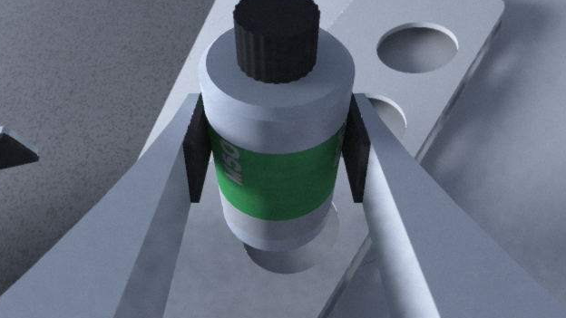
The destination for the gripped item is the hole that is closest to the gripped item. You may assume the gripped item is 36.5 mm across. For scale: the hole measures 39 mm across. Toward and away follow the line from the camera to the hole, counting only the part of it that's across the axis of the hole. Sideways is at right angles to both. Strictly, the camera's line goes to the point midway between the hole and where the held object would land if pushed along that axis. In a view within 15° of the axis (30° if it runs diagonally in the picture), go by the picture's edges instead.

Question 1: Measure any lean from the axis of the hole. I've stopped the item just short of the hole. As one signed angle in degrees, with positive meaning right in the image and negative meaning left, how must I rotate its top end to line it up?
-13°
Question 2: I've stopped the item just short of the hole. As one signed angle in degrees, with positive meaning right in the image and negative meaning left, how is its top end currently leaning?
13°
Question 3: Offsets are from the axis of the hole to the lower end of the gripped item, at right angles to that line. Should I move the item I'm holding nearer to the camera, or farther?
I should move it farther.
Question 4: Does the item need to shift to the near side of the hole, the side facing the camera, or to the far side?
far
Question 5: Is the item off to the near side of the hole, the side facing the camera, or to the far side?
near
